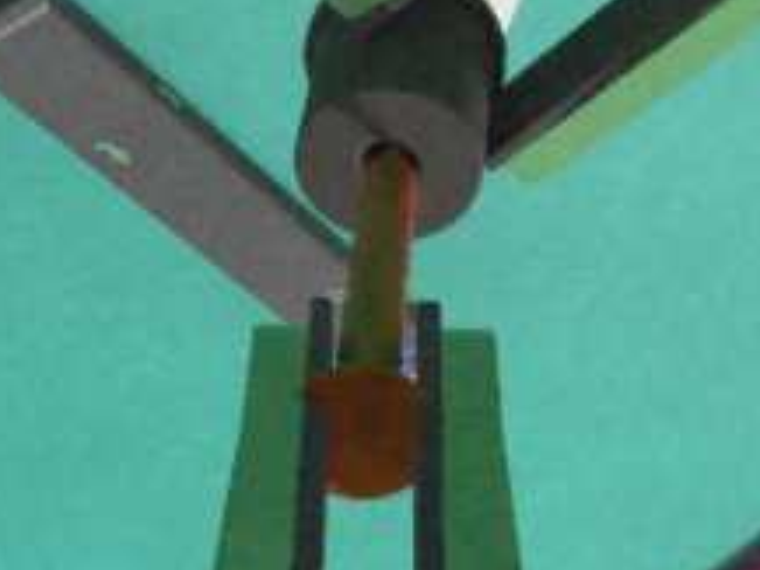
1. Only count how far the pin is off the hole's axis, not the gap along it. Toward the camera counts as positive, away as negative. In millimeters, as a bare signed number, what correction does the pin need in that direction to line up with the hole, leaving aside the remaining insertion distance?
-3
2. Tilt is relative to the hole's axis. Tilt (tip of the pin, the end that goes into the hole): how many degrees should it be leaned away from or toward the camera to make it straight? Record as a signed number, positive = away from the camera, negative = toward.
-10°
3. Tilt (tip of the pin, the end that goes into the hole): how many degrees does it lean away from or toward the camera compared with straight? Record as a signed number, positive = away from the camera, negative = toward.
10°
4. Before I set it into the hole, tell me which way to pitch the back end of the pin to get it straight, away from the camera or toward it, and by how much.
Away from the camera by 10°
